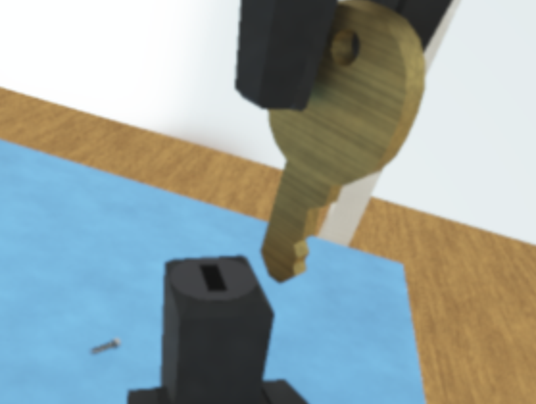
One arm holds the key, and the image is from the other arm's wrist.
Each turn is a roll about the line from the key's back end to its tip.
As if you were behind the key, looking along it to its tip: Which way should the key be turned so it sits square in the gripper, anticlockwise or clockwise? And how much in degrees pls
clockwise, 18.1°

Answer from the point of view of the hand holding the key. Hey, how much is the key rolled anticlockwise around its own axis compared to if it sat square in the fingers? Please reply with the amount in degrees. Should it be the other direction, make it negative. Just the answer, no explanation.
18.1

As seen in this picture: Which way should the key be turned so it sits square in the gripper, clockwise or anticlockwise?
clockwise

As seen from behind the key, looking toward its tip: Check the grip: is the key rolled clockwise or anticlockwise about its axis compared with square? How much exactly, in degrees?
anticlockwise, 18.1°
